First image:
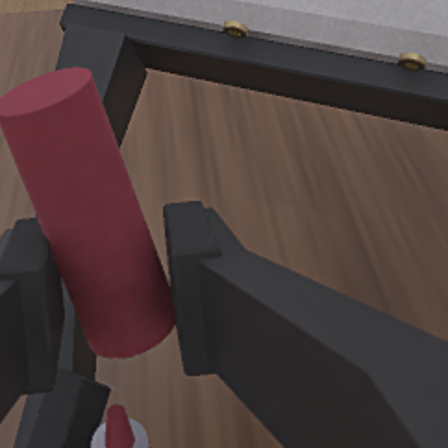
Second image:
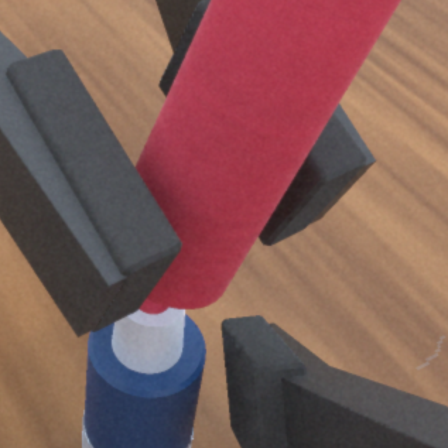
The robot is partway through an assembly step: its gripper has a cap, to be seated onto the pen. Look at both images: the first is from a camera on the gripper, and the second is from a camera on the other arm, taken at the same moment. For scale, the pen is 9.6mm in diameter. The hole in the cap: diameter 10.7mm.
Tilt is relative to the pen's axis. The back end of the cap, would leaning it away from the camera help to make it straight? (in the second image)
No

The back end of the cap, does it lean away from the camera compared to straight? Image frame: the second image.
Yes

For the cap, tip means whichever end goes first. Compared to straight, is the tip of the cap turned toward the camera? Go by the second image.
Yes

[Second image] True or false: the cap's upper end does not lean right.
false

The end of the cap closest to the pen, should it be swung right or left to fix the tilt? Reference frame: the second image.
It should be swung right.

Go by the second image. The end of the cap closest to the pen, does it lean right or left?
It leans left.

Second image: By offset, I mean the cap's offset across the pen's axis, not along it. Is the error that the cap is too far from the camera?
No

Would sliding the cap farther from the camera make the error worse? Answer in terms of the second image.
No

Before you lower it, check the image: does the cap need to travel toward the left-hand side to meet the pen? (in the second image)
Yes

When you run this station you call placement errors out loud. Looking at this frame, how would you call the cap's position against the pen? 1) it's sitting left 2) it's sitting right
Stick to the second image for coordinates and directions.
2
